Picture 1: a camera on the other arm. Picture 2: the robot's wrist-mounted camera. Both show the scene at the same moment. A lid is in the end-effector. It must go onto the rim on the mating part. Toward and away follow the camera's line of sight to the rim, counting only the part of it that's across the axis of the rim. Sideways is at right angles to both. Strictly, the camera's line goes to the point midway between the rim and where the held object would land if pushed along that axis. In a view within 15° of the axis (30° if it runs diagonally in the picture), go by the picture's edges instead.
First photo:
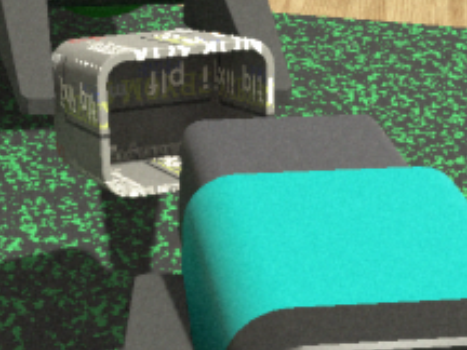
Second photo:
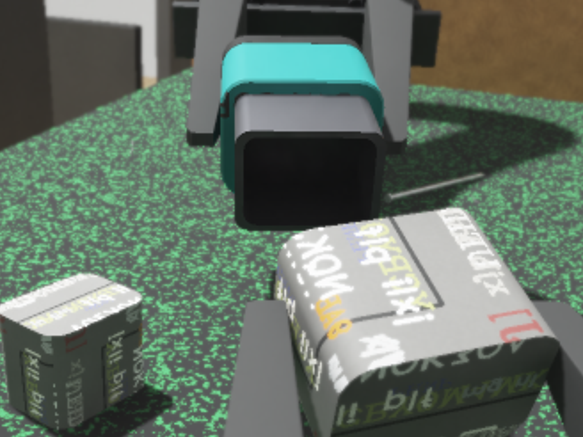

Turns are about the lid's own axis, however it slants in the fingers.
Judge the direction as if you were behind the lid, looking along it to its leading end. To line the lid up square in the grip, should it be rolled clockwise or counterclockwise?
counterclockwise
